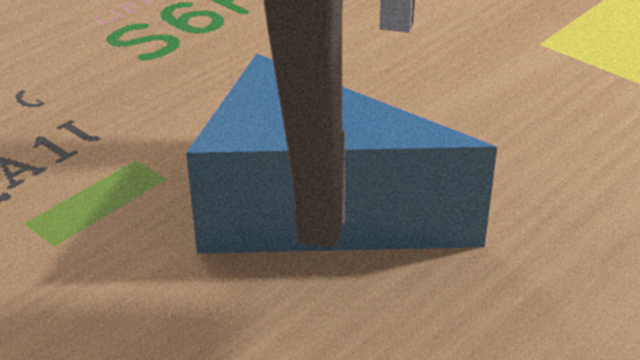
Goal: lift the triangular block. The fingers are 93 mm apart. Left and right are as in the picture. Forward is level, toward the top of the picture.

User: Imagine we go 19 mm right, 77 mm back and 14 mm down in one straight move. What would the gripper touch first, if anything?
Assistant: The triangular block
